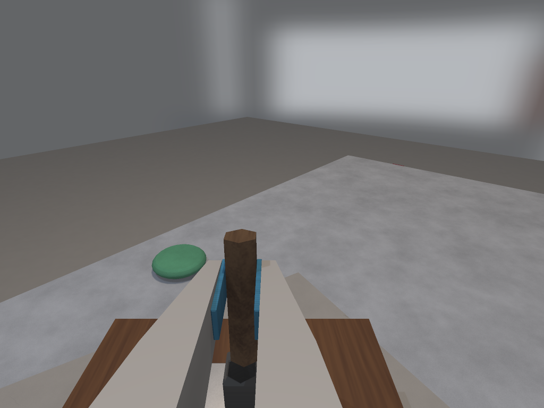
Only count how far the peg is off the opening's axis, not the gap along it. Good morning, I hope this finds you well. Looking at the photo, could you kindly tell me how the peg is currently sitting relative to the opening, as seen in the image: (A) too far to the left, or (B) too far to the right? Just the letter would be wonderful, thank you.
B
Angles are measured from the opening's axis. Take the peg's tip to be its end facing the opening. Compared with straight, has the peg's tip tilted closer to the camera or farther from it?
Closer to the camera.
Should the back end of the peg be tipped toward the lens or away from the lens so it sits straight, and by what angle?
Toward the lens, 7°
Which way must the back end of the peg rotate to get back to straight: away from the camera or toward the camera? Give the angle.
Toward the camera, 7°
